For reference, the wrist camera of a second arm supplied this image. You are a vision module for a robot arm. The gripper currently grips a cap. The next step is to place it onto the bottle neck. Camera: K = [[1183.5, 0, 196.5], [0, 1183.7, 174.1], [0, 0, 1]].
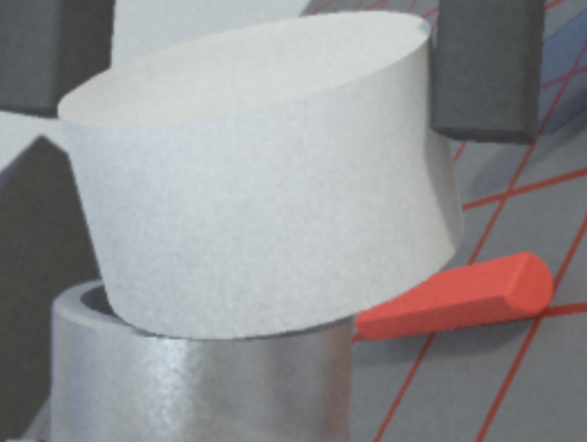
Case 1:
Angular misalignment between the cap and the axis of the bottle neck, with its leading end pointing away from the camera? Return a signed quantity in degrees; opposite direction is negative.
13

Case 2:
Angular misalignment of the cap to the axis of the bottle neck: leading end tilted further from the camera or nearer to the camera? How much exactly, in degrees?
13° further

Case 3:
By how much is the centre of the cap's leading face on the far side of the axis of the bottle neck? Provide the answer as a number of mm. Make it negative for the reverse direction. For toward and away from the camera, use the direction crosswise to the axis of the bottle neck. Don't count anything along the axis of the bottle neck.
-6

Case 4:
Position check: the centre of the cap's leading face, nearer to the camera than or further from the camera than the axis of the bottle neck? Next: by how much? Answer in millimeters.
6 mm nearer

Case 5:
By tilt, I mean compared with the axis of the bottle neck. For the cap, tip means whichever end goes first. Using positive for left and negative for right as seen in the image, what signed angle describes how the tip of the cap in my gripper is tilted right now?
-14°

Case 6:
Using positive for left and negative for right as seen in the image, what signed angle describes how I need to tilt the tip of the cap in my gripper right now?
14°

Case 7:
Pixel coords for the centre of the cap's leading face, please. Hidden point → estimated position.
(283, 254)

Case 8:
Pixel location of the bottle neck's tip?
(203, 299)

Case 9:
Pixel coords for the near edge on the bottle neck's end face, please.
(197, 331)

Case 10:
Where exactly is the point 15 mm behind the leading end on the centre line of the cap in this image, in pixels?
(258, 141)

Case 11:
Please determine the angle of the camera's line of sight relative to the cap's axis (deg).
68

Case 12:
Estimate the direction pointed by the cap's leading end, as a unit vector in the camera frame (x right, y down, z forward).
[0.22, 0.93, 0.29]

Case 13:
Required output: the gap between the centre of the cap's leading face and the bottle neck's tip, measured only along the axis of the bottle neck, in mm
7

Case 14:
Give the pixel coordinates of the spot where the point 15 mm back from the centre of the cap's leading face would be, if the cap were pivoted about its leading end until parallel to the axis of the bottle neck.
(287, 134)

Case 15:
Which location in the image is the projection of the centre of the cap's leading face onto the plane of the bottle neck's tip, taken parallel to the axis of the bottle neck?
(281, 311)

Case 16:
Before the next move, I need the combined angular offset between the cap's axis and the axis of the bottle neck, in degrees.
18
